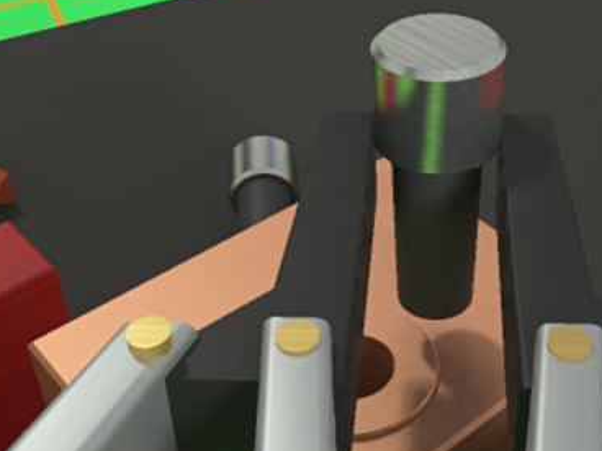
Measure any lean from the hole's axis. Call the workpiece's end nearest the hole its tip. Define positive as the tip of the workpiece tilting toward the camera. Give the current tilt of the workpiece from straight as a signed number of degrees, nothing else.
2
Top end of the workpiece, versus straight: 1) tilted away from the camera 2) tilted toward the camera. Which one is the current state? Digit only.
1
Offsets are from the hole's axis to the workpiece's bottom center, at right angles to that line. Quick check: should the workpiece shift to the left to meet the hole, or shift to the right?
It should shift to the left.
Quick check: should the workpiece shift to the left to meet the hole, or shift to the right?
It should shift to the left.
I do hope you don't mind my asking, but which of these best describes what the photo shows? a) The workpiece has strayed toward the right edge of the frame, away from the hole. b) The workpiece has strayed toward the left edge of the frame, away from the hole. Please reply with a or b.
a
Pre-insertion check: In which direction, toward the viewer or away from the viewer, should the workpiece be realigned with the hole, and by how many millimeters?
Toward the viewer, 7 mm
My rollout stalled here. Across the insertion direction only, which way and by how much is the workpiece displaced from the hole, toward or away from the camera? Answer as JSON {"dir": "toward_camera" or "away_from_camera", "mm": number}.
{"dir": "away_from_camera", "mm": 7}
